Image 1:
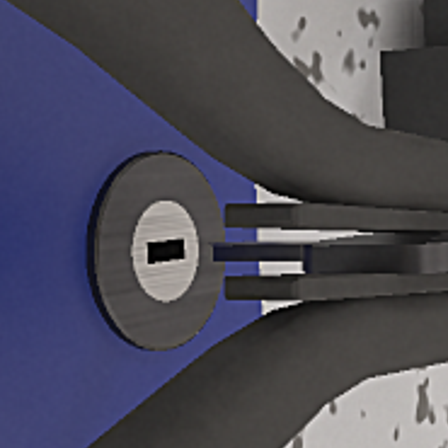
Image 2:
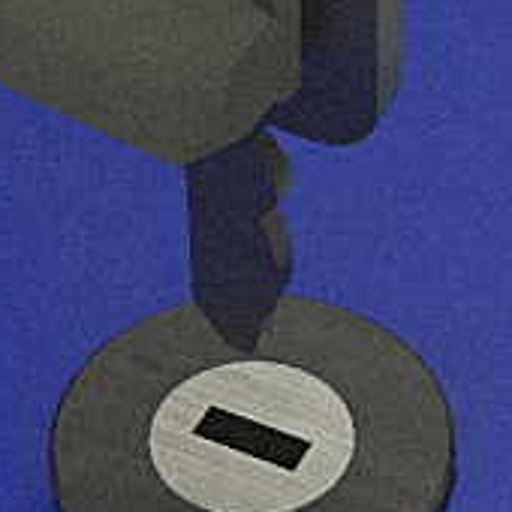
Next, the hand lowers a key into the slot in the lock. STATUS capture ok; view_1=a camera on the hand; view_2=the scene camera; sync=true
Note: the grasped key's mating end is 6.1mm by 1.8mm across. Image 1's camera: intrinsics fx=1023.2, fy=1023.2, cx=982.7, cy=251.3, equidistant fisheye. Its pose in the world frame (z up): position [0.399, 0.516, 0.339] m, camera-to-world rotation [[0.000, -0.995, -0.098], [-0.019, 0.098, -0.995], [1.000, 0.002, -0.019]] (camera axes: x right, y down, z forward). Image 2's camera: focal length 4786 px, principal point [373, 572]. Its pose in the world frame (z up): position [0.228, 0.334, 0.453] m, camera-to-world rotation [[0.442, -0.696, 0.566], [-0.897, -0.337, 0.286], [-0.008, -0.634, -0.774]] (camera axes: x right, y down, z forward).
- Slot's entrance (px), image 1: [166, 250]
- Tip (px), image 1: [212, 250]
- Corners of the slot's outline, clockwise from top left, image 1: [146, 242], [183, 238], [184, 258], [147, 264]
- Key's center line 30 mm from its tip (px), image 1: [411, 251]
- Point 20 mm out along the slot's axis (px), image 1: [280, 251]
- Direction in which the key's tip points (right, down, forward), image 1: [-1.00, 0.00, 0.02]
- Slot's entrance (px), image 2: [251, 438]
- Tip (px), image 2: [248, 340]
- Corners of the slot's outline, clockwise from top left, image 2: [210, 405], [313, 443], [293, 472], [190, 434]
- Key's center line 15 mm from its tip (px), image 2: [240, 157]
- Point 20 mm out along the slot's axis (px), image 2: [241, 203]
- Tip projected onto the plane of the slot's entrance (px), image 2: [252, 438]
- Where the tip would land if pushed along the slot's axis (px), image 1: [166, 250]
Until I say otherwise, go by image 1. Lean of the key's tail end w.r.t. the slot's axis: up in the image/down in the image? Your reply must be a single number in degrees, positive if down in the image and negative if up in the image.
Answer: 0
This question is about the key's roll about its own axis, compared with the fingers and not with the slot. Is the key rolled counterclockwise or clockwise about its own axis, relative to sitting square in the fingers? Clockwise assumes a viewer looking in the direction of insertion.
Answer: Counterclockwise
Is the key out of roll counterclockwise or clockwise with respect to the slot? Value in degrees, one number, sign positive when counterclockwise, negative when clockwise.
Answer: 0
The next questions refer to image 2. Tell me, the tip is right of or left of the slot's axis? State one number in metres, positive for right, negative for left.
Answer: 0.000
